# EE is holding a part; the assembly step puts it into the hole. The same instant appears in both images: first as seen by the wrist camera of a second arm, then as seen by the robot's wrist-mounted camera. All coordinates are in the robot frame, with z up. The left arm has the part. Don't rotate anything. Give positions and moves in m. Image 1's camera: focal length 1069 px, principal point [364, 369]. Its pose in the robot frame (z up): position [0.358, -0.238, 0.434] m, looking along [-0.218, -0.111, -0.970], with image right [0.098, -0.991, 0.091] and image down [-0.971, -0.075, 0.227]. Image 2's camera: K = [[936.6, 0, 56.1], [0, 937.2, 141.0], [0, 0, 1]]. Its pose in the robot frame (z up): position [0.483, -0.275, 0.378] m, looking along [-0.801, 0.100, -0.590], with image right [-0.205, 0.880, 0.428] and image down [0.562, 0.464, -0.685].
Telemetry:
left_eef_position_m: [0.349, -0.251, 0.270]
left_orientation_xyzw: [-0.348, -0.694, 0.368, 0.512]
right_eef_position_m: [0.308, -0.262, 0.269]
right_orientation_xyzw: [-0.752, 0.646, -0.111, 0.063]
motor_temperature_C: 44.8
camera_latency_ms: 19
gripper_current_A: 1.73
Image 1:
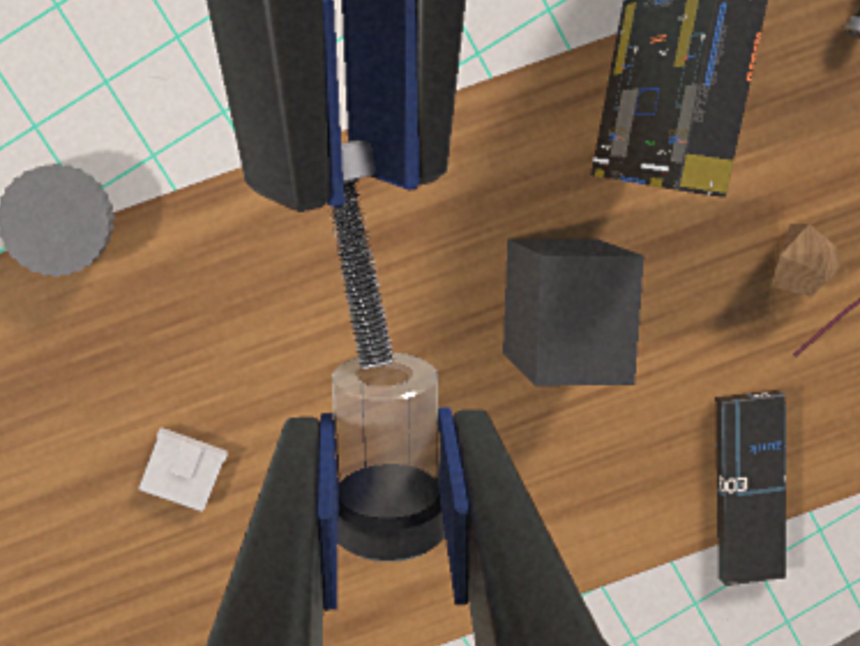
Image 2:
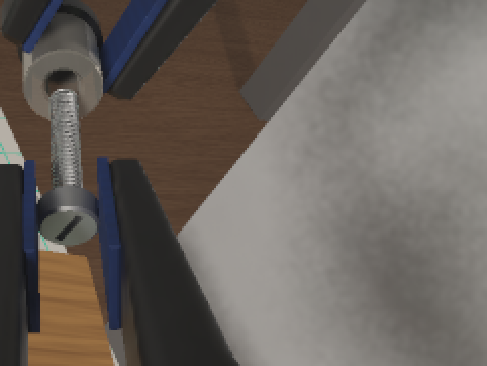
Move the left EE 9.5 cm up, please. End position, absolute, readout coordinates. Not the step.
[0.349, -0.251, 0.365]
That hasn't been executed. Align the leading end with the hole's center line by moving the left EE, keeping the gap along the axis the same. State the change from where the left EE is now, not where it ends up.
[0.000, -0.001, 0.002]
